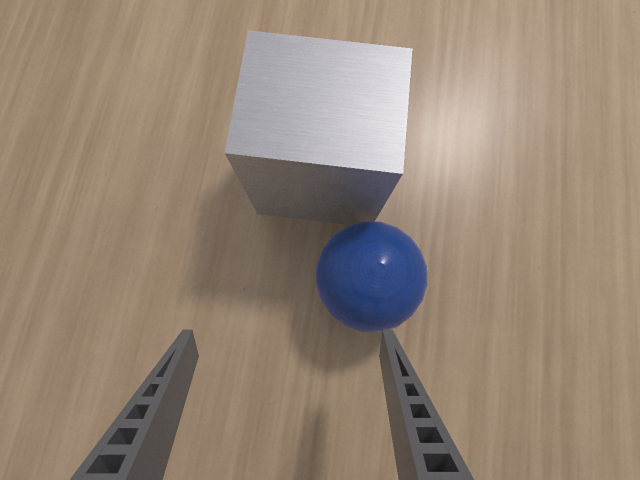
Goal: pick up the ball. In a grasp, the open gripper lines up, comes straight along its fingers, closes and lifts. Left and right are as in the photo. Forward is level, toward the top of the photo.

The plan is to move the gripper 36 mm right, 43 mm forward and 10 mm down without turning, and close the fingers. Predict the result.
It slips out of the fingers as they lift.

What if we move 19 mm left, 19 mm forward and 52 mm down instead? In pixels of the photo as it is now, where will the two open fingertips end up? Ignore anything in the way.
(192, 298) and (325, 299)

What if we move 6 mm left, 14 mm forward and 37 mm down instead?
(209, 307) and (353, 307)
